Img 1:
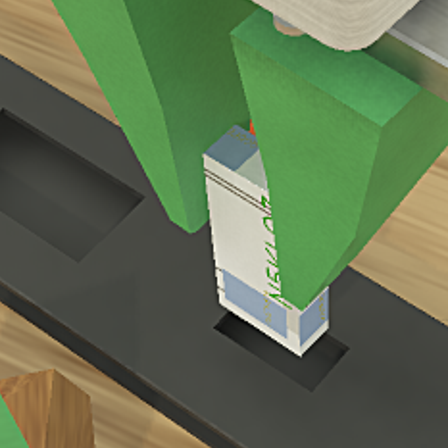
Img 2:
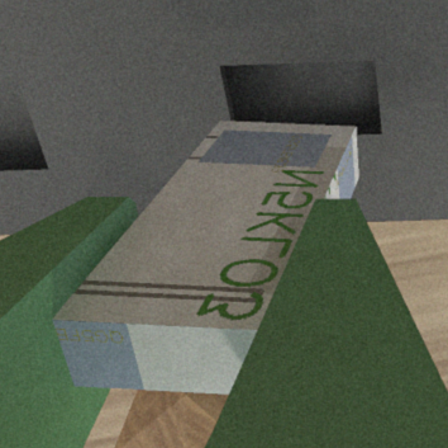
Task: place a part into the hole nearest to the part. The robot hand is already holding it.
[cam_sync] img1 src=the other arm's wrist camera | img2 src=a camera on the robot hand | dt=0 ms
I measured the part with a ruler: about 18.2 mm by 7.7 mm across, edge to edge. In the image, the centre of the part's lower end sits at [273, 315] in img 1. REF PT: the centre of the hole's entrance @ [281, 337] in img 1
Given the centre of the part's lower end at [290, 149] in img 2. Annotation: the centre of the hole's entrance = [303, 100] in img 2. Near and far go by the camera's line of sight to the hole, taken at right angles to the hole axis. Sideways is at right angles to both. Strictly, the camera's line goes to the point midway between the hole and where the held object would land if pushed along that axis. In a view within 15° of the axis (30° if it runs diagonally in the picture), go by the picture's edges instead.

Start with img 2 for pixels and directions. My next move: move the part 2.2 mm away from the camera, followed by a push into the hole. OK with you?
No. That move goes the wrong way. Tilt the part's rear end 4 degrees right, pivoting on its tip. Twist it 3 degrees counterclockwise, as seen from its rear end. Shift the part 2.2 mm towards the camera. Then guide it straight in.
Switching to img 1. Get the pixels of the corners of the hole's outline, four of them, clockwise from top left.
[251, 285], [350, 347], [311, 392], [212, 327]
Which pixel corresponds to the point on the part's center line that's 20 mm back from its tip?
[268, 244]
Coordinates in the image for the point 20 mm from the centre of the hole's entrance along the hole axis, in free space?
[283, 274]
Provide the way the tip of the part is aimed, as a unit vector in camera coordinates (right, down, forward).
[0.08, 0.60, 0.80]
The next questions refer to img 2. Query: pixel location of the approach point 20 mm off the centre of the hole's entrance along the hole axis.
[272, 166]
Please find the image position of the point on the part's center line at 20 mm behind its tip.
[241, 232]
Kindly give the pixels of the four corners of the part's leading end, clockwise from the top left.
[220, 120], [355, 126], [358, 176], [228, 171]
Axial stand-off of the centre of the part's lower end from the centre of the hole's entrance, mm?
10.5 mm
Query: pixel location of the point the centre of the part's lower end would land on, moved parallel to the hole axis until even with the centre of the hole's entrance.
[305, 116]
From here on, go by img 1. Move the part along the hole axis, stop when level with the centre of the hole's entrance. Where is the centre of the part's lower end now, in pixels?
[272, 347]
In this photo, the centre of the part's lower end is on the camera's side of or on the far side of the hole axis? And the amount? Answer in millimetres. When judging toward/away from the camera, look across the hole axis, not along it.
2.1 mm to the camera's side
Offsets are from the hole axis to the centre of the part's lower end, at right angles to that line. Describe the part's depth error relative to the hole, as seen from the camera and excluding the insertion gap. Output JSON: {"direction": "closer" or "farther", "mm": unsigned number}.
{"direction": "closer", "mm": 2.1}
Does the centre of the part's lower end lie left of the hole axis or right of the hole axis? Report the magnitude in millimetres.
1.5 mm left
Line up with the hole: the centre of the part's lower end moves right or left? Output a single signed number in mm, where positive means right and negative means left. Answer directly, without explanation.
+1.5
